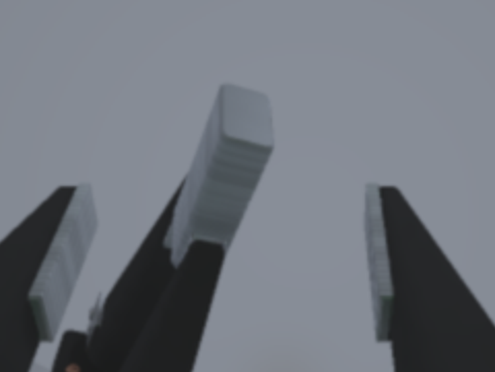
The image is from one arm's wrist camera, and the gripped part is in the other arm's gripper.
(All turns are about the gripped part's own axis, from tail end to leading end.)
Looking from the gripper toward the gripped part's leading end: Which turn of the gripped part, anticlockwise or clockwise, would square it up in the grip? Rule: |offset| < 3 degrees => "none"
none
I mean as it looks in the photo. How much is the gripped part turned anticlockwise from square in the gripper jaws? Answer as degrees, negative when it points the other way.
0
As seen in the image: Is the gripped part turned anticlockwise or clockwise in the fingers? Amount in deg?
0 degrees
